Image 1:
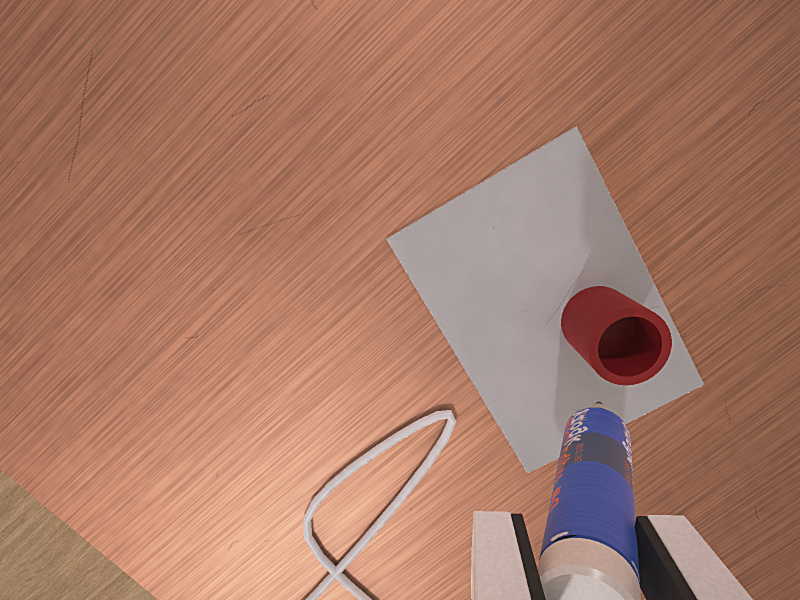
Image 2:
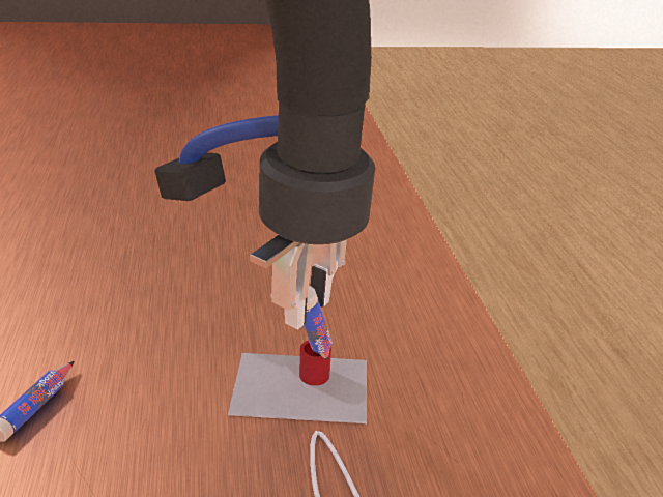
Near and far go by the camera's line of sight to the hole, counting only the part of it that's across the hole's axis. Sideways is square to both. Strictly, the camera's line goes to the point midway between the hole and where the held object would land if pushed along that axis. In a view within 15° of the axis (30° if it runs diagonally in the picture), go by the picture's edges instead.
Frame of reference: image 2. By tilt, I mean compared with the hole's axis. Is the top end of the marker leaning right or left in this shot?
Left.
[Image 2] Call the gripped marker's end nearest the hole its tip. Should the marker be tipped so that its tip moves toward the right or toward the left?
Its tip should move toward the left.
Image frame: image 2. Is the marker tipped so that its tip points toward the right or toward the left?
Its tip points toward the right.
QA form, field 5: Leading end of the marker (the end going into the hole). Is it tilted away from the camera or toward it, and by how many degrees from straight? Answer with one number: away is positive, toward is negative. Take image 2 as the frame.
18°
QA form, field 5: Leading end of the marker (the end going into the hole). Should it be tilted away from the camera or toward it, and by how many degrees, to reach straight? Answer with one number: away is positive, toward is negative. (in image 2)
-18°
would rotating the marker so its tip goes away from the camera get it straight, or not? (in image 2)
no
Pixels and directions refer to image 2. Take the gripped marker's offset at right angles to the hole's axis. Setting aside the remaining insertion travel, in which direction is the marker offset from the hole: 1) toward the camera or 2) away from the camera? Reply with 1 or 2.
1
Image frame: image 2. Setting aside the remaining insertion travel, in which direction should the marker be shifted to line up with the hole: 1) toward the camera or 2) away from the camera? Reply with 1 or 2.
2
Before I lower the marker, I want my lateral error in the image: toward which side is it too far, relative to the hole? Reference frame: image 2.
The right.
